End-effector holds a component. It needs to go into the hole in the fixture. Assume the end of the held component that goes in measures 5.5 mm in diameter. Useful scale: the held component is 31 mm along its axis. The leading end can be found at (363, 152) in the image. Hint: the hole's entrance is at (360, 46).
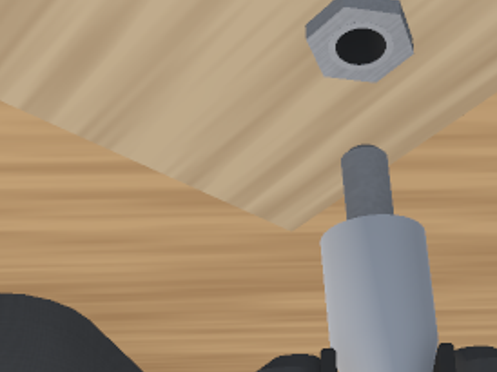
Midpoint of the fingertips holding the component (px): (384, 362)
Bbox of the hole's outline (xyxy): [335, 27, 386, 64]
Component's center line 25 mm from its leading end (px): (385, 354)
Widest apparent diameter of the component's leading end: 33 px
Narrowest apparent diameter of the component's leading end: 17 px
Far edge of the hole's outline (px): (362, 64)
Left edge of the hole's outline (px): (335, 48)
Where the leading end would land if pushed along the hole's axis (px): (358, 79)
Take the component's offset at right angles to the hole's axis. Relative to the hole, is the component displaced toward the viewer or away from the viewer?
Away from the viewer
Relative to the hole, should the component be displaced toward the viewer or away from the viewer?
Toward the viewer
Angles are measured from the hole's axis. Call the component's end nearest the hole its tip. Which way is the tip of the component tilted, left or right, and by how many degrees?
Left, 2 degrees
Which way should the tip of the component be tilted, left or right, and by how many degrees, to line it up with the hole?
Right, 2 degrees
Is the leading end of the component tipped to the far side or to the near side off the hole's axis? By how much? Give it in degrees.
Near side, 7 degrees
